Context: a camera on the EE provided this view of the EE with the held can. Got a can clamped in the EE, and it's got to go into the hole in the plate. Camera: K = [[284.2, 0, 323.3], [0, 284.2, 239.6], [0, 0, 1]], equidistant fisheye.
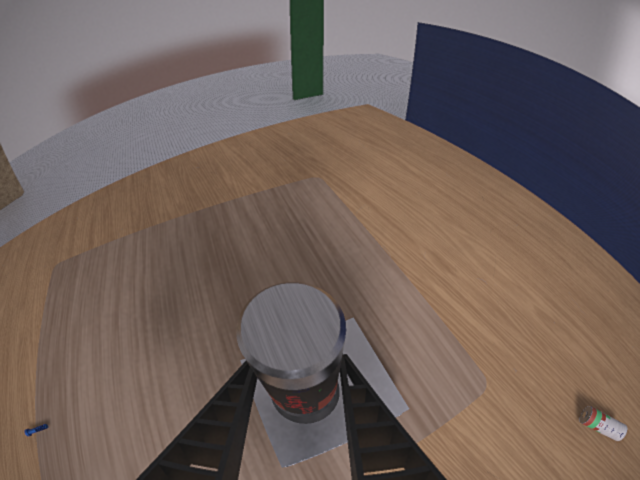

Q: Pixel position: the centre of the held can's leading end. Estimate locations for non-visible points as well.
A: [302, 386]
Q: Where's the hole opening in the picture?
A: [304, 390]
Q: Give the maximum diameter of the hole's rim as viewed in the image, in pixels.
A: 69 px
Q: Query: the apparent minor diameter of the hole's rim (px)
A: 64 px
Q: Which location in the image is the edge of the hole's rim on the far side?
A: [298, 360]
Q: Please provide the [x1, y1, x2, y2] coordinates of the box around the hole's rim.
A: [270, 359, 339, 423]
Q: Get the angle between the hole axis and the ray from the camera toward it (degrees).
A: 15 degrees
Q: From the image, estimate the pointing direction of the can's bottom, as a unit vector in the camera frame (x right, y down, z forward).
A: [-0.01, 0.71, 0.71]
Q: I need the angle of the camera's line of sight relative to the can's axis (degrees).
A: 16 degrees
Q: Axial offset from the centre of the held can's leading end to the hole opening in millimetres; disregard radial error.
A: Unclear from nearly end-on: probably 2 to 19 mm. A side view would settle it.
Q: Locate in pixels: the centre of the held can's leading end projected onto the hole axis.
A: [304, 388]
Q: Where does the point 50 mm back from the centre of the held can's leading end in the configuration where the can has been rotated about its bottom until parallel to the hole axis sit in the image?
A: [295, 350]
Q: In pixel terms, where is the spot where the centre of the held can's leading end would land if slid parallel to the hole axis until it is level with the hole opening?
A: [303, 388]
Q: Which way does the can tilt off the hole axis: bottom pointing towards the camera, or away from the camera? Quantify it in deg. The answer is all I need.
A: 0 degrees
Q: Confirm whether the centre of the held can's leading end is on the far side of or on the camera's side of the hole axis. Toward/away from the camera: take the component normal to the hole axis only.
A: Far side
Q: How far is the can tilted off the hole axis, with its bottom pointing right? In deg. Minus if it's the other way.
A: 0
